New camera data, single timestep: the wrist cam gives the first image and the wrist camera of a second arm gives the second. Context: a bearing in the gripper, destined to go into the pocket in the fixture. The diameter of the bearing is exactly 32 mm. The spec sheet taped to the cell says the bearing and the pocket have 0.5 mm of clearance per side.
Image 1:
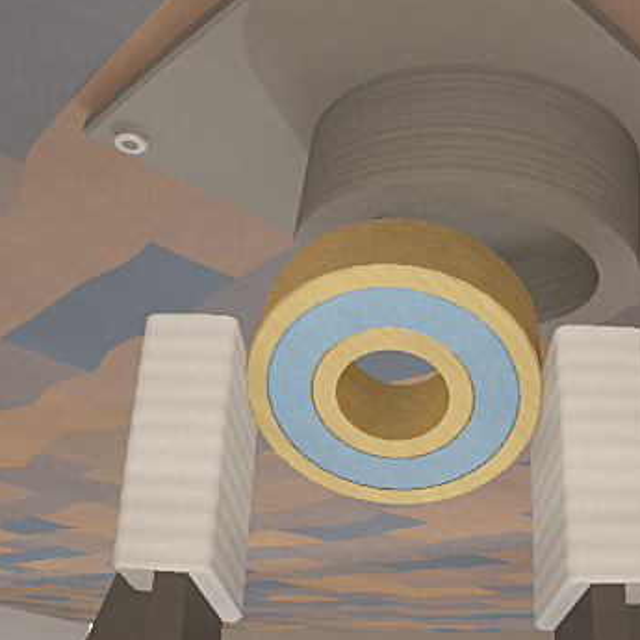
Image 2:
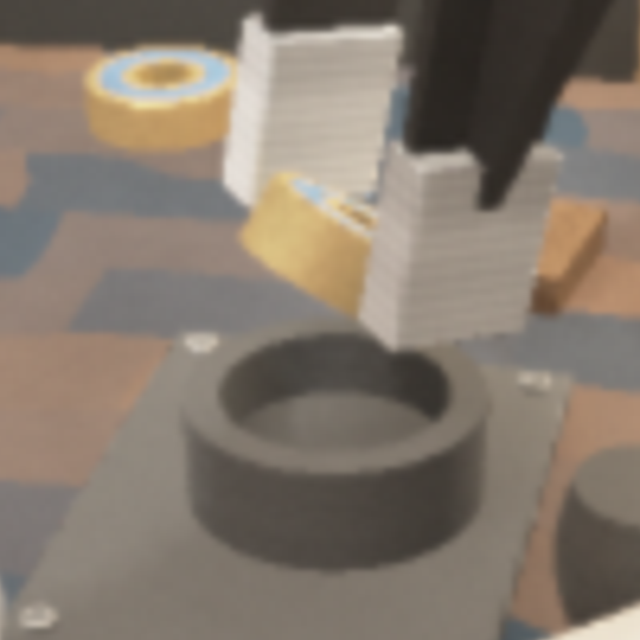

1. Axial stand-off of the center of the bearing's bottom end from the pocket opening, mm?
11.8 mm
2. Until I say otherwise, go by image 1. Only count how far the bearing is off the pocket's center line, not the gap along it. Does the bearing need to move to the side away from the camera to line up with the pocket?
Yes
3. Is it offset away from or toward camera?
Toward
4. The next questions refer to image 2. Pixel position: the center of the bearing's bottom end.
[339, 288]
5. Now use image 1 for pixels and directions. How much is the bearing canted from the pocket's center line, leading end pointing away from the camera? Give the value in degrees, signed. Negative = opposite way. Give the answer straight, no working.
33
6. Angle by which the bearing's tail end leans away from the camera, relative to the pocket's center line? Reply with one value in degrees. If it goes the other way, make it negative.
-33
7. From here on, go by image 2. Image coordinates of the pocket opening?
[335, 390]
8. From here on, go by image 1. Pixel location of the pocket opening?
[465, 274]
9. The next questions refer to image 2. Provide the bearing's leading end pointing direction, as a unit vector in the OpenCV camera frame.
[-0.50, 0.82, 0.26]
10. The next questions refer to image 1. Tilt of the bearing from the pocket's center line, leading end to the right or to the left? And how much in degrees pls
0°
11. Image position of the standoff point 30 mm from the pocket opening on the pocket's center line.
[442, 512]
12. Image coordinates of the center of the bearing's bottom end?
[399, 342]
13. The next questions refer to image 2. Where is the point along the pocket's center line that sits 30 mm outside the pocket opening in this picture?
[334, 197]
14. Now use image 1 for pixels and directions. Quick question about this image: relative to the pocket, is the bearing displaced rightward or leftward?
It's displaced leftward.
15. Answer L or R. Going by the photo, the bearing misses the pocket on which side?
L
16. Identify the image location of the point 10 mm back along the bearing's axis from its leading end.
[392, 395]
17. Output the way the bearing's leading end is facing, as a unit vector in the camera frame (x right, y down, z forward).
[0.07, -0.63, 0.78]
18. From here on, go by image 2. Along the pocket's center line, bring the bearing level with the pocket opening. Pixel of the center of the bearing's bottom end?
[339, 360]
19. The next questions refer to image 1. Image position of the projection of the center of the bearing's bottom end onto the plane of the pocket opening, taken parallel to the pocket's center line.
[410, 251]
